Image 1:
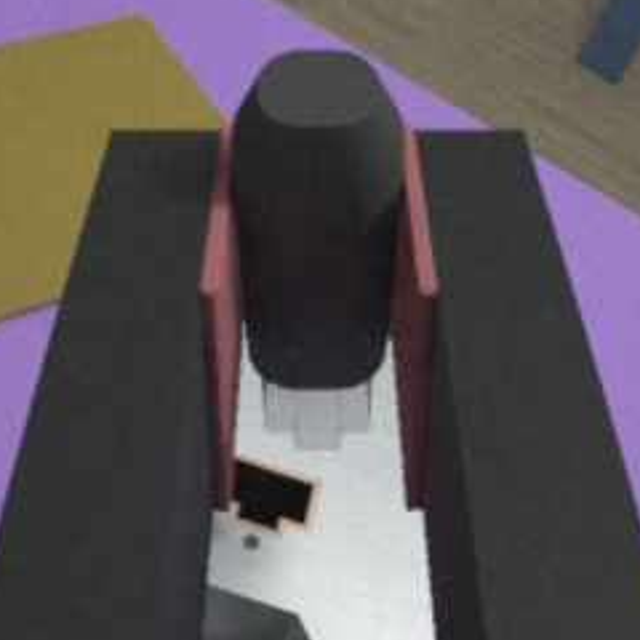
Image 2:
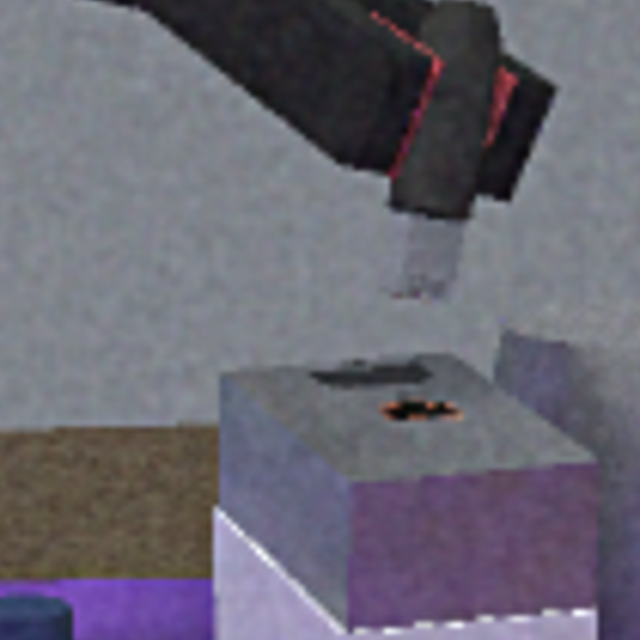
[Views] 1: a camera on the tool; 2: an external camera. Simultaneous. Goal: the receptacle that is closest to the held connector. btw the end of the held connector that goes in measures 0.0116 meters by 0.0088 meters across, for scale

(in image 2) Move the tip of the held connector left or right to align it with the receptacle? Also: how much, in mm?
2 mm right
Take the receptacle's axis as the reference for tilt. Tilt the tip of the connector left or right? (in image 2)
Right
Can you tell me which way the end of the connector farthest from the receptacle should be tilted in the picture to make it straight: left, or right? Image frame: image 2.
Left
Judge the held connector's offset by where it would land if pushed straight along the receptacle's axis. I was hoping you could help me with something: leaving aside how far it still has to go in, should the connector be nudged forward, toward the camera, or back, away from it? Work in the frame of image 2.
forward
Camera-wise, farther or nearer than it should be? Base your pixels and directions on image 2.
Farther
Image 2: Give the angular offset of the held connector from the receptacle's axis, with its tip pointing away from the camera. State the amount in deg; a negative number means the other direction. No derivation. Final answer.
-19
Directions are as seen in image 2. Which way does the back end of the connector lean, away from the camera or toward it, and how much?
Away from the camera, 19 degrees.
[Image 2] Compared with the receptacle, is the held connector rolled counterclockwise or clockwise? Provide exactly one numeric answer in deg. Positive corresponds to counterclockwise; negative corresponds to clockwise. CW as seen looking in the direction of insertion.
12
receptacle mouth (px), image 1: (265, 490)
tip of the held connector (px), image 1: (316, 409)
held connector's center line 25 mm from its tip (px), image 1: (317, 287)
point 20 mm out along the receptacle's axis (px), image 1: (312, 393)
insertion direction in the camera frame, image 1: [-0.30, 0.77, 0.57]
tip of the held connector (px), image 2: (413, 297)
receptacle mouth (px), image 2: (419, 411)
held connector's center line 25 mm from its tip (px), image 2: (438, 160)
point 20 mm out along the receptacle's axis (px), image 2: (423, 305)
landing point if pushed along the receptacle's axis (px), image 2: (409, 407)
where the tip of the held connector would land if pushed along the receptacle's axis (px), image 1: (266, 508)
